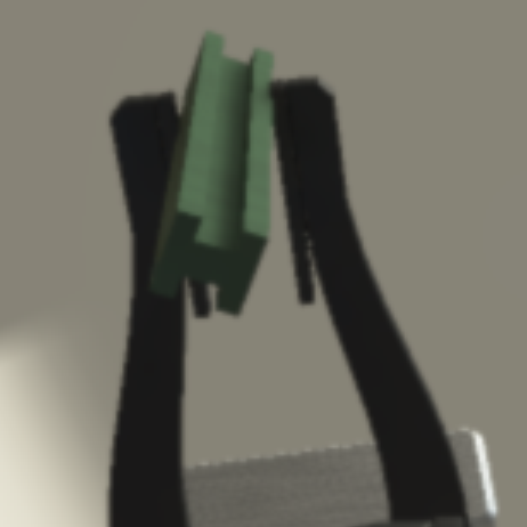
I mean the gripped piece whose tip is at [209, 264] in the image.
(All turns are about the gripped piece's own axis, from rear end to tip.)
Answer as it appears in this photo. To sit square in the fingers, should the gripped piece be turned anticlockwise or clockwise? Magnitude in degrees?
27° anticlockwise
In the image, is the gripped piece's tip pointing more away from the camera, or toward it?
toward
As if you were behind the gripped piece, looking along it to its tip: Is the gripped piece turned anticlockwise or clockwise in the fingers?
anticlockwise
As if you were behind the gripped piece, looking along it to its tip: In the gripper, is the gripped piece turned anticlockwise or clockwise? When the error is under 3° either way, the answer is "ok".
anticlockwise
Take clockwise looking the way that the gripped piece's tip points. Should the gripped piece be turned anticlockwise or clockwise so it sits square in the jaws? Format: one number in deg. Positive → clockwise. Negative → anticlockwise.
27
